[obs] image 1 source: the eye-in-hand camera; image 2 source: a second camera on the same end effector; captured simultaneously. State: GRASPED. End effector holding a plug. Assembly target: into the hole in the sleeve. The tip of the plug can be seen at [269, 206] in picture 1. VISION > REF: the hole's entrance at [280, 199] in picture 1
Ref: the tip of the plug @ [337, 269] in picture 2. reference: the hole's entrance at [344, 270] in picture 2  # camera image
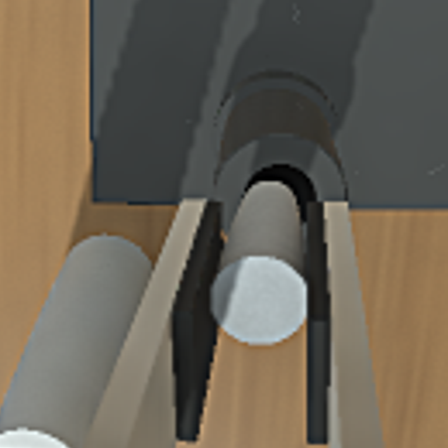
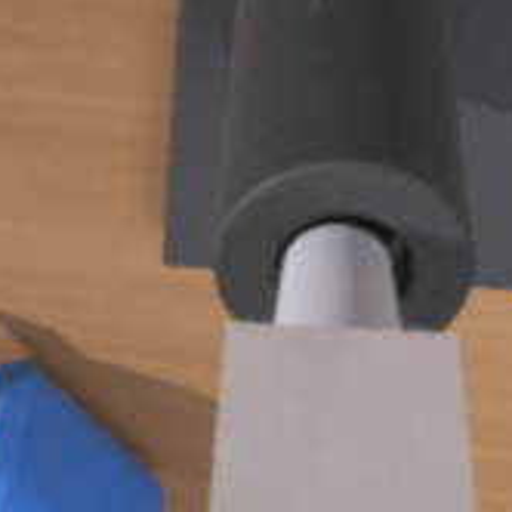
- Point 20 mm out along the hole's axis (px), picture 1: [282, 243]
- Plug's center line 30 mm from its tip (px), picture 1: [261, 280]
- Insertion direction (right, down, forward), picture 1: [-0.03, -0.16, 0.99]
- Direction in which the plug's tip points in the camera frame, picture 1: [0.01, -0.16, 0.99]
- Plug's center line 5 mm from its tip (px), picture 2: [337, 312]
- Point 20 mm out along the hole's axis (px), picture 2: [345, 469]
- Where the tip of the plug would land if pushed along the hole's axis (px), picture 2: [337, 254]
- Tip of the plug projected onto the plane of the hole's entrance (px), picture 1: [269, 203]
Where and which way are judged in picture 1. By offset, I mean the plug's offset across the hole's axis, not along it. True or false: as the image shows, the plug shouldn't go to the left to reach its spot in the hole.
True
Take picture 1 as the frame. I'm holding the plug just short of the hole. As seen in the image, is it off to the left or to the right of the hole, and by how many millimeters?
To the left, 2 mm
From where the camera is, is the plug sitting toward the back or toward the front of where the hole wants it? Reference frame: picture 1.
back
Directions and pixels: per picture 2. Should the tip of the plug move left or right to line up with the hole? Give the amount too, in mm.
Right, 1 mm
